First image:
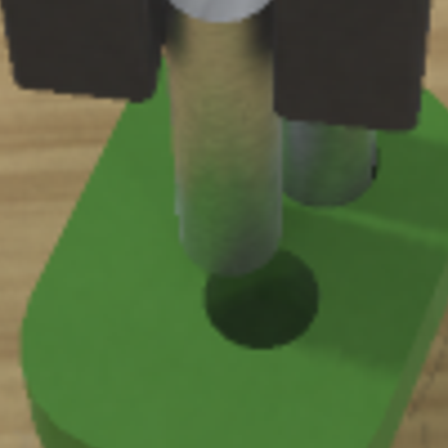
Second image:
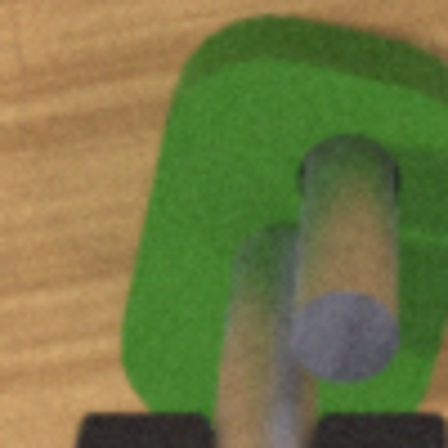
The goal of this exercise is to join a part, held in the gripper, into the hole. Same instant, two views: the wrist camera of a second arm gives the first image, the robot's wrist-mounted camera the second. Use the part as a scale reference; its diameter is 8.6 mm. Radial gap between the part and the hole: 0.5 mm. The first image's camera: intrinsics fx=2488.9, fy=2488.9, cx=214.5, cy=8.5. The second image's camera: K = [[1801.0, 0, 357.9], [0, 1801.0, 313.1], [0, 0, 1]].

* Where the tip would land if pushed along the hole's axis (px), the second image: [278, 260]
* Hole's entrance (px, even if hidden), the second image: [314, 308]
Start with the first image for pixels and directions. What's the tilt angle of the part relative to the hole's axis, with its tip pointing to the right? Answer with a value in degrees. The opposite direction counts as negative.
0
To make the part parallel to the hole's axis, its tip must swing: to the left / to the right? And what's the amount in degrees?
0°
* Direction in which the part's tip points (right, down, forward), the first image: [0.02, 0.54, 0.84]
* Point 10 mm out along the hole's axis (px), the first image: [260, 240]
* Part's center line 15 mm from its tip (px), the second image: [271, 345]
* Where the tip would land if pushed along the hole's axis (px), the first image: [230, 236]
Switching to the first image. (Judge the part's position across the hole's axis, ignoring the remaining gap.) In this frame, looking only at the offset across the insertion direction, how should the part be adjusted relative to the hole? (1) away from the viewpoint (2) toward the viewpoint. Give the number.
2
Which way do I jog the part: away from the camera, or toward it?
toward
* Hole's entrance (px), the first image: [261, 296]
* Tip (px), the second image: [278, 265]
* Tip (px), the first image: [230, 230]
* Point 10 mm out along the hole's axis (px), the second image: [311, 360]
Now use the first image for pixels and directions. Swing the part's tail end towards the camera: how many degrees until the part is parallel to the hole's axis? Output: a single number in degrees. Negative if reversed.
-1
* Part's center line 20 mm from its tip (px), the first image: [225, 109]
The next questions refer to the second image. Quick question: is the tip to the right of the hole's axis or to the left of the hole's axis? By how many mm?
3.8 mm left
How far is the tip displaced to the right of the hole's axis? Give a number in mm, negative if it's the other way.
-3.8
